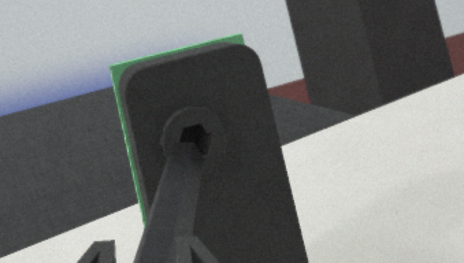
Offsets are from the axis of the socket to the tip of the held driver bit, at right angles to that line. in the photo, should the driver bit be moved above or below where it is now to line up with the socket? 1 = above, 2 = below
1
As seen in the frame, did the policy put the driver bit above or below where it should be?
Below
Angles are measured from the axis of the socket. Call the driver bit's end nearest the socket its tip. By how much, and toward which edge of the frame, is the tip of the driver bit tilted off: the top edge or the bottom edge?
6° toward the top edge
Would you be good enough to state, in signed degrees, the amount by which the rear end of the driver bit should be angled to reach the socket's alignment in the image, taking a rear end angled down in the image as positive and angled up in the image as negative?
-6°
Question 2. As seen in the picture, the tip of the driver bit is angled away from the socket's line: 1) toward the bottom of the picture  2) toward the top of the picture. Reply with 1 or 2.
2
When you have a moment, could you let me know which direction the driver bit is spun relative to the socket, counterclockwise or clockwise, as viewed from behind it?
Clockwise
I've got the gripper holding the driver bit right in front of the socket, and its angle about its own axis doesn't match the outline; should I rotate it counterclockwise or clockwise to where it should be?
Rotate it 10° counterclockwise.
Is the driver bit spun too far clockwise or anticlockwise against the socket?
clockwise
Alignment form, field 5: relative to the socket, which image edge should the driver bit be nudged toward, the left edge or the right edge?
Right edge
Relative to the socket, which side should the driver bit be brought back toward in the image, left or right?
Right
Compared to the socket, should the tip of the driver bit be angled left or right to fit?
Left.
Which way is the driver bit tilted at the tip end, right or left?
Right
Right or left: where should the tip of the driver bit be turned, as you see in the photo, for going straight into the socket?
left
